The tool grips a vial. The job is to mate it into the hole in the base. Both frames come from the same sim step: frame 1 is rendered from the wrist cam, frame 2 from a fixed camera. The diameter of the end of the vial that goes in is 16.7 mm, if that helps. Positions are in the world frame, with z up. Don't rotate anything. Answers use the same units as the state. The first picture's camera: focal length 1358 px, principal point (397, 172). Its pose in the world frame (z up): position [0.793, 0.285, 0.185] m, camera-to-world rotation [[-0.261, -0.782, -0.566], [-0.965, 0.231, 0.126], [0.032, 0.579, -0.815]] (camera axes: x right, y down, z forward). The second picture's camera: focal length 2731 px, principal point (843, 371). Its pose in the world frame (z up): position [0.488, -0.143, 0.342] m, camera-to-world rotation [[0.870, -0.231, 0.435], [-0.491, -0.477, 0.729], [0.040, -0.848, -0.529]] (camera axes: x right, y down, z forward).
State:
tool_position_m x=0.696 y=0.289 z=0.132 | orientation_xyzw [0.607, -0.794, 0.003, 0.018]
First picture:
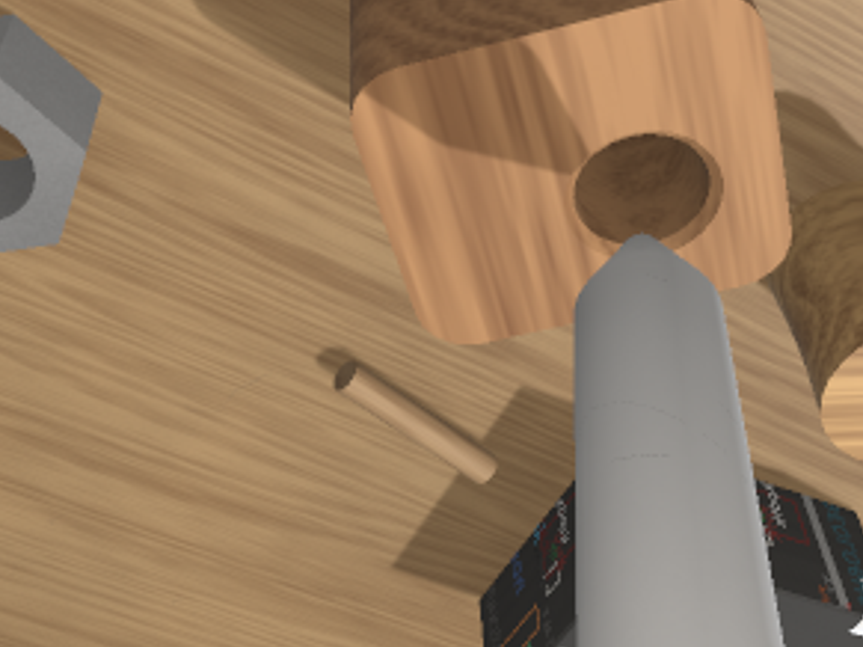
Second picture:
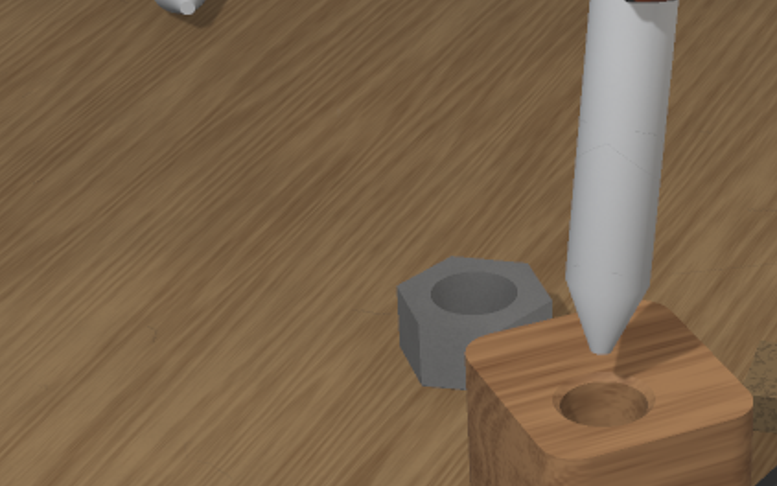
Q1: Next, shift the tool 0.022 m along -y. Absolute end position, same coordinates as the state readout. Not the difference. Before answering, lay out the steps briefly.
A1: Now at x=0.696 y=0.289 z=0.132
Move by x=0.000 y=-0.022 z=0.000
x: 0.696 + 0.000 = 0.696
y: 0.289 - 0.022 = 0.267
z: 0.132 + 0.000 = 0.132
Answer: x=0.696 y=0.267 z=0.132

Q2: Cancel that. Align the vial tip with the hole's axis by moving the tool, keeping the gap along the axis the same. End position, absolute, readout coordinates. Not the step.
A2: x=0.696 y=0.287 z=0.132
